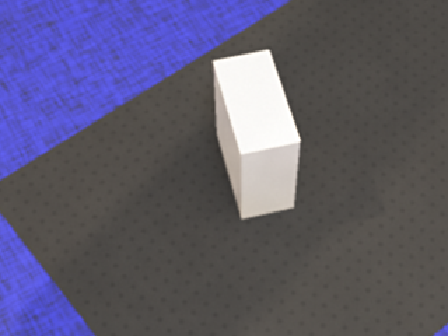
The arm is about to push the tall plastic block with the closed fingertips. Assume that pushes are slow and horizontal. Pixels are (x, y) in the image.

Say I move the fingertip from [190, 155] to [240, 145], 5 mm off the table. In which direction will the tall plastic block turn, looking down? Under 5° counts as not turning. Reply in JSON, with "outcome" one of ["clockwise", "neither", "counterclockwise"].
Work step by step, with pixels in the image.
In the image, it goes mostly right.
The center of mass is at [254, 137]. Projected to the push's height, it's at [254, 165].
The push's line passes above the center of mass.
Pushing right, above the center of mass, turns it clockwise.
Answer: {"outcome": "clockwise"}
